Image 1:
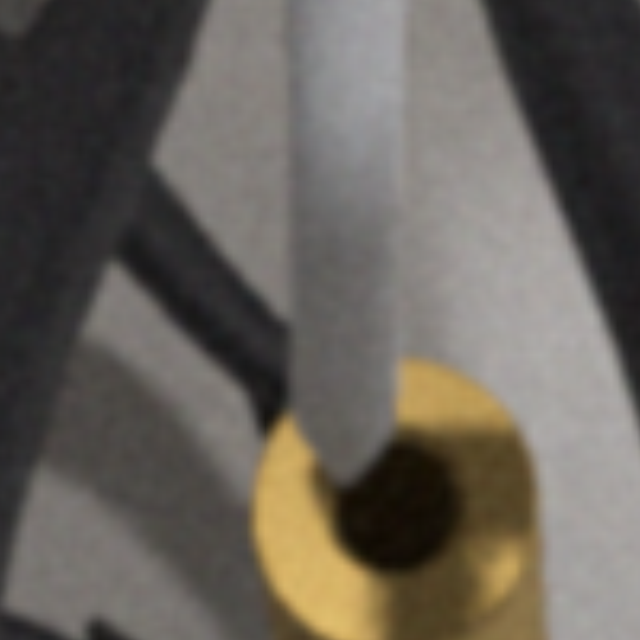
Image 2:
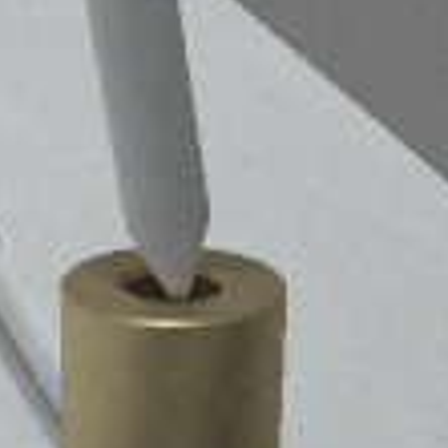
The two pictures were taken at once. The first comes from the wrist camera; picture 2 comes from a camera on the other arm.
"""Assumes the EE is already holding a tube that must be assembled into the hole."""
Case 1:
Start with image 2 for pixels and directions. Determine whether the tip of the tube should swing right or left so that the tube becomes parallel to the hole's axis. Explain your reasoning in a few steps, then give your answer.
Tip at (179, 293)
20 mm back along its center line: (146, 91)
If it were straight, that would be at (182, 87)
The difference has a component of 36.0 px left
At about 10.96 px/mm, that's 36.0 / 10.96 = 3.3 mm
Its back end leans asin(3.3 / 20) = 9° that way, so its tip points right
Answer: Left

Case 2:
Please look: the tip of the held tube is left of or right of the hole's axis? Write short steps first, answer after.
Tip at (179, 293), hole at (173, 280)
Gap along the axis ≈ 0.3 mm
Pushed straight in, it lands at (179, 296)
Its miss has a component of 6.3 px right
Scale that way ≈ 10.25 px/mm
Offset = 6.3 / 10.25 = 0.6 mm
Answer: Right

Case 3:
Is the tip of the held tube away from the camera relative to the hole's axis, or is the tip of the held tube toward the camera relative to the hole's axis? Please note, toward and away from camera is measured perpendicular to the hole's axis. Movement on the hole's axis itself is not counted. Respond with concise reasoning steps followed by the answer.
Image 2: tip at (179, 293), hole at (173, 280)
Image 1: tip at (344, 473), hole at (394, 498)
Let g be the gap along the axis, d the offset away from image 2's camera, and s the offset to the right in image 2
s ≈ 0.6 mm
In image 2 it looks -1.2 mm out along the axis: 0.94 g + 0.34 d = -1.2
In image 1 it looks -3.6 mm across the axis (right is positive): 0.76 d - 0.65 s = -3.6
Solving: g = 0.3 mm, d = -4.2 mm
Answer: Toward

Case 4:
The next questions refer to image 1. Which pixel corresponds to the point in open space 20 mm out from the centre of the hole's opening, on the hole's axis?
(376, 355)

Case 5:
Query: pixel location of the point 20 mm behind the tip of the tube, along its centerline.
(344, 293)

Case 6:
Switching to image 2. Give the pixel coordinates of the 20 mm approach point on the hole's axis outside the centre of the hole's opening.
(176, 81)

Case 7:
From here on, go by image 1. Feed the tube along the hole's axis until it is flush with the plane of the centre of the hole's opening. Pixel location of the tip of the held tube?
(344, 475)
